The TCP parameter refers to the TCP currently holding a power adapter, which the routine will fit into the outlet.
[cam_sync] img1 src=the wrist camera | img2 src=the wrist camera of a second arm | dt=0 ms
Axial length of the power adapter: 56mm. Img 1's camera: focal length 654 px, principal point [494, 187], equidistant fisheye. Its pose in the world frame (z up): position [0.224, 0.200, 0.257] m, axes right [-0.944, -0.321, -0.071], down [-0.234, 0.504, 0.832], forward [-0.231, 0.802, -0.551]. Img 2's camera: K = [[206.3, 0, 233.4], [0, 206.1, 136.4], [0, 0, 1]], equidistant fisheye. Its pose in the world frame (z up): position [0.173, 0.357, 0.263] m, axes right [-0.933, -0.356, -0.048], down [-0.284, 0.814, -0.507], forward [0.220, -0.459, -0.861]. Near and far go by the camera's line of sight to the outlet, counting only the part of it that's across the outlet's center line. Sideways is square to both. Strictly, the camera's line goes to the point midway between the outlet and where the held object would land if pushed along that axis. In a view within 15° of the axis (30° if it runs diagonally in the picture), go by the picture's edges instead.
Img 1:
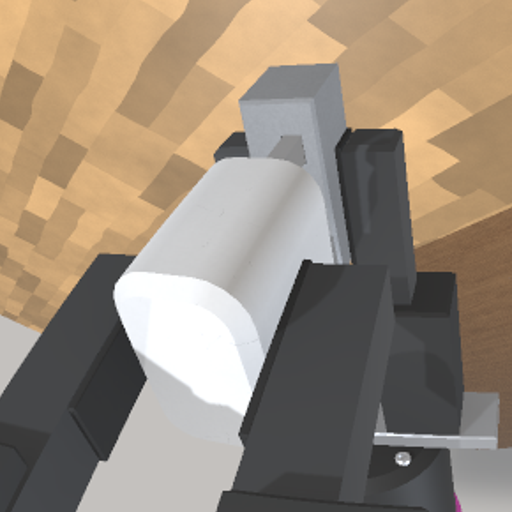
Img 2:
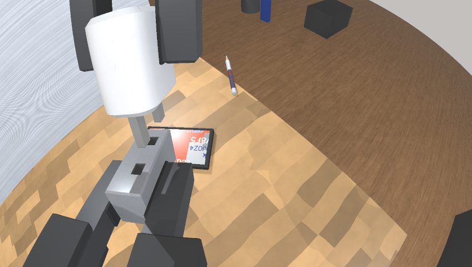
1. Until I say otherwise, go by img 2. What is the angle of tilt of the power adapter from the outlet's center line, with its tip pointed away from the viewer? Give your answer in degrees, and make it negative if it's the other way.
-1.5
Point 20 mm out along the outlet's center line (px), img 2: [135, 118]
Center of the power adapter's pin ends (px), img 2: [152, 131]
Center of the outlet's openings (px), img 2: [145, 153]
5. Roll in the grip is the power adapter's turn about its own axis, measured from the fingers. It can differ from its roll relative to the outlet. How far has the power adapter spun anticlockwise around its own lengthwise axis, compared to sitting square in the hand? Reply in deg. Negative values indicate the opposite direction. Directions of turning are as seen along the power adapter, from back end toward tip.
0.0
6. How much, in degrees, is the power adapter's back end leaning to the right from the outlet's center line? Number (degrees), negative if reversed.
-1.9
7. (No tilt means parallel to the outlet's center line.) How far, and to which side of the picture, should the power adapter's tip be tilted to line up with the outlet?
1.9° to the left
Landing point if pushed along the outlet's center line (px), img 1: [314, 170]
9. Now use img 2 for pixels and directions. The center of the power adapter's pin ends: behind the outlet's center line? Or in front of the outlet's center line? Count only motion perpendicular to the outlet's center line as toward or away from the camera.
Behind
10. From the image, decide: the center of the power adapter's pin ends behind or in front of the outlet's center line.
Behind
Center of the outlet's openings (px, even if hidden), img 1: [301, 191]
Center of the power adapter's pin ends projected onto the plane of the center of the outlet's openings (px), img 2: [156, 146]
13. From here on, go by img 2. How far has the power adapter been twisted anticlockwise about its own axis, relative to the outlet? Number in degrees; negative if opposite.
-1.6
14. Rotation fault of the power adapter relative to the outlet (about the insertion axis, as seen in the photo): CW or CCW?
CW
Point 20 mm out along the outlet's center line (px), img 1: [275, 240]
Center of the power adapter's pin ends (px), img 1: [302, 192]
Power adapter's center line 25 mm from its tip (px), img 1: [261, 260]
